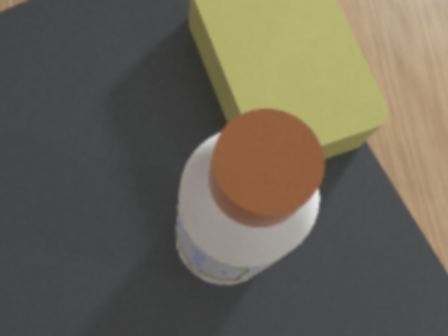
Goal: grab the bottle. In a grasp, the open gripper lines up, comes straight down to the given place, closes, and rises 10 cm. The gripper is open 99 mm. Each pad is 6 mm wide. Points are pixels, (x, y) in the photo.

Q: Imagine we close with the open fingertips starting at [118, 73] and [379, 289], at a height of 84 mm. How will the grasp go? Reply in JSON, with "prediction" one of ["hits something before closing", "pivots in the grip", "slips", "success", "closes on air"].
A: {"prediction": "success"}
